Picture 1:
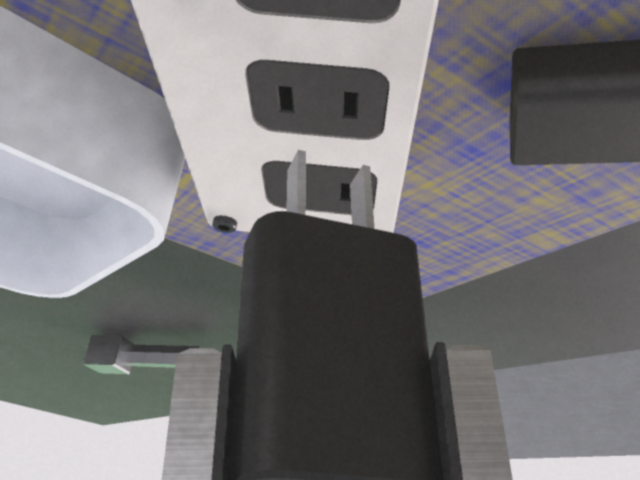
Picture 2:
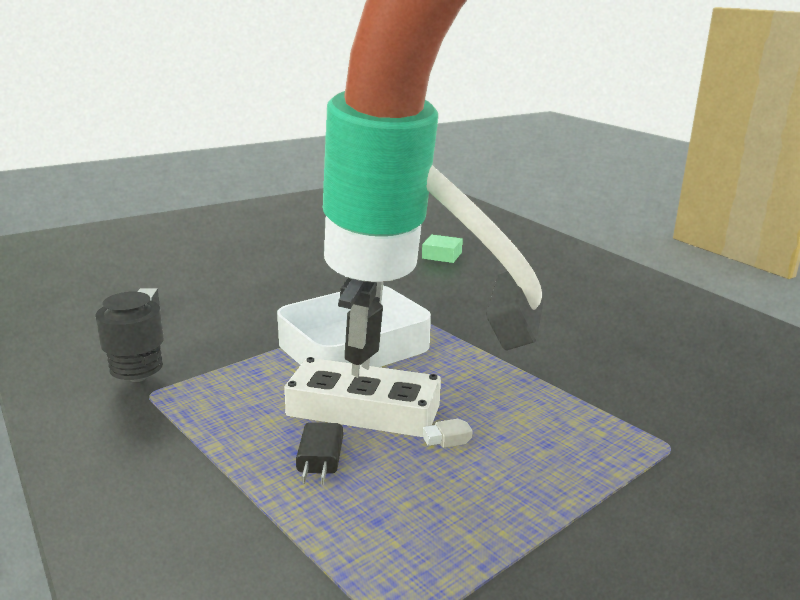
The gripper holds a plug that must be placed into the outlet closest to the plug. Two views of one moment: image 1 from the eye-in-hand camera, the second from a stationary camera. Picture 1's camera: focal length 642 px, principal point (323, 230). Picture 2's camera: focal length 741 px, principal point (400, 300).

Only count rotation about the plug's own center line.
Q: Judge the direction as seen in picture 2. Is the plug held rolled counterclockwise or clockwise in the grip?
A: clockwise
